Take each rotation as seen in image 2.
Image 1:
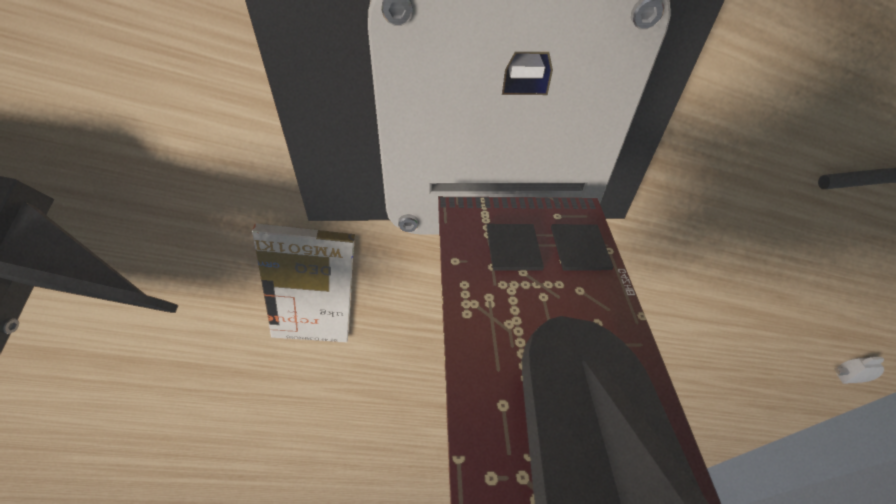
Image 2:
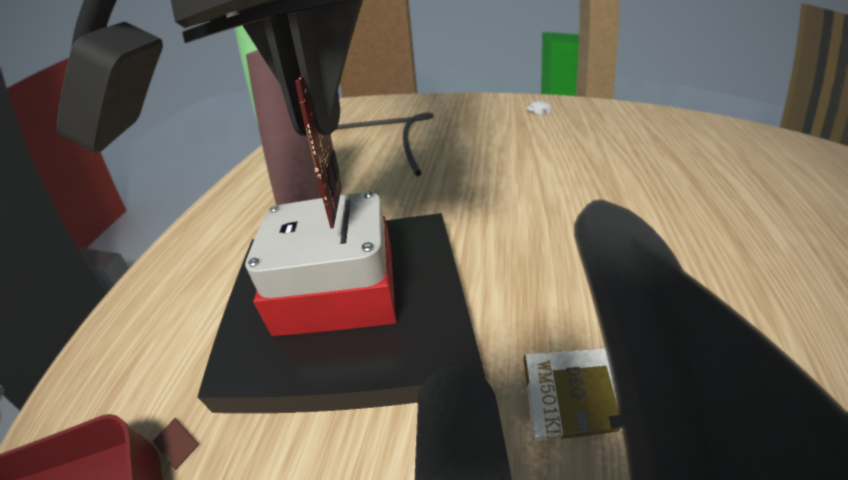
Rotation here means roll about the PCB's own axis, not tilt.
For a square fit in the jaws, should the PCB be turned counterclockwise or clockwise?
Clockwise
